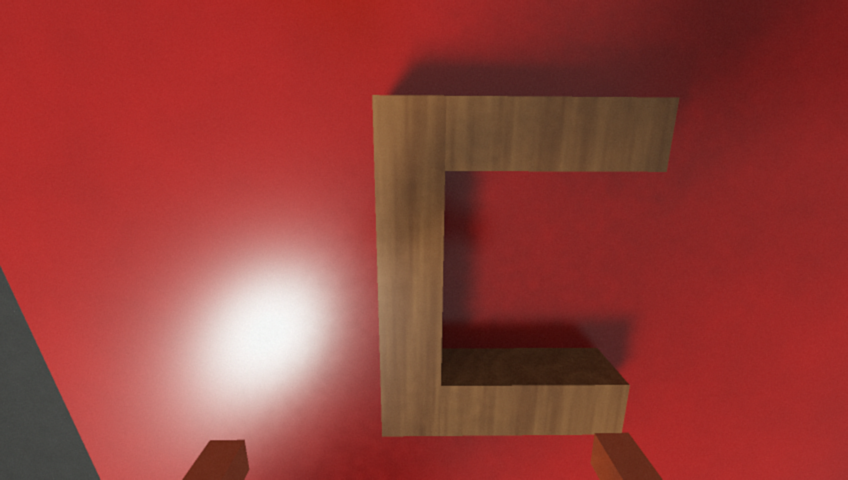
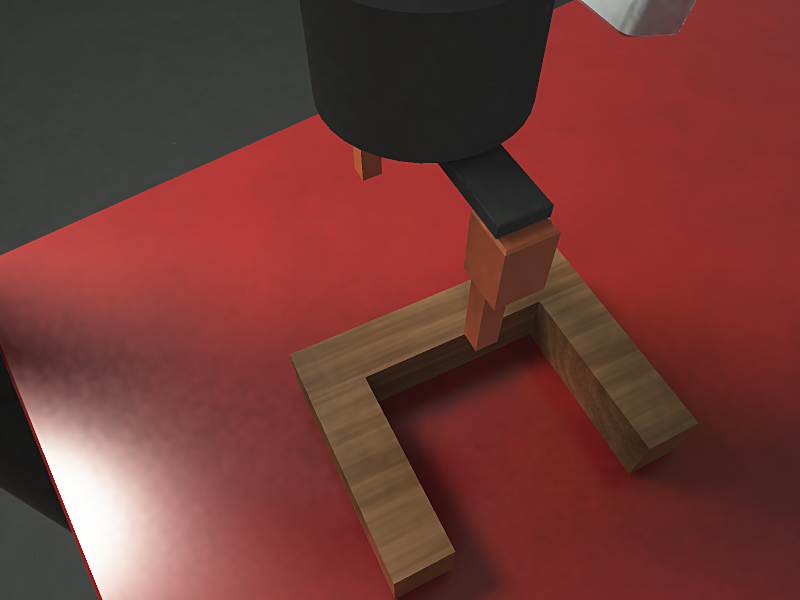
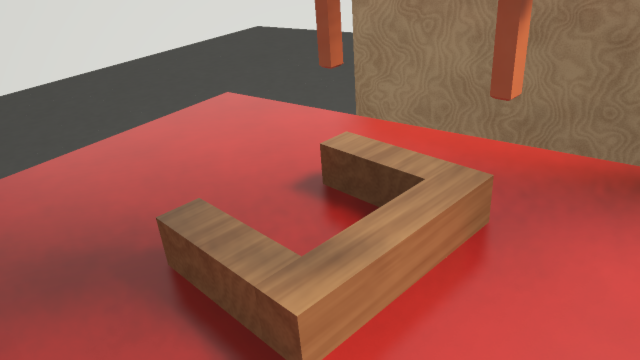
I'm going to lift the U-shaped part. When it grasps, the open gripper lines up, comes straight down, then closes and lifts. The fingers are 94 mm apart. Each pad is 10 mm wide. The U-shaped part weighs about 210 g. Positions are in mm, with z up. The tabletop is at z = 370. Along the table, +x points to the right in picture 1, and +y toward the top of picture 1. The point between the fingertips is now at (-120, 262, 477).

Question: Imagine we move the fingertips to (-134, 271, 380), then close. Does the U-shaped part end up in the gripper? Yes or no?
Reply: Yes

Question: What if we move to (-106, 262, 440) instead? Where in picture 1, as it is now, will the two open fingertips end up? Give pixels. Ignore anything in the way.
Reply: (332, 369) and (583, 365)

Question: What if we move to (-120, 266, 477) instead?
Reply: (247, 438) and (592, 432)

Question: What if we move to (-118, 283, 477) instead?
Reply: (247, 383) and (607, 377)

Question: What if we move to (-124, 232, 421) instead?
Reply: (307, 402) and (517, 399)

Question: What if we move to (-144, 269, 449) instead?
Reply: (213, 367) and (488, 363)

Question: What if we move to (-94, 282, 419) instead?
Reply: (369, 296) and (594, 293)
